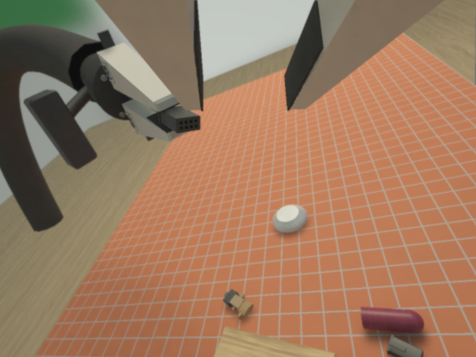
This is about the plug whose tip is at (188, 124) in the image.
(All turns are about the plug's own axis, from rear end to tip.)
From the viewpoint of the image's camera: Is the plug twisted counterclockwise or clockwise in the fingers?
clockwise

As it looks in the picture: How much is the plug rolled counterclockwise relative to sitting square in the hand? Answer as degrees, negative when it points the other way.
-18

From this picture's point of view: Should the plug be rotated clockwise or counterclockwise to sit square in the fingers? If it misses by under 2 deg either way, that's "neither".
counterclockwise

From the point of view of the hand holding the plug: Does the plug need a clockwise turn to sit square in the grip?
yes
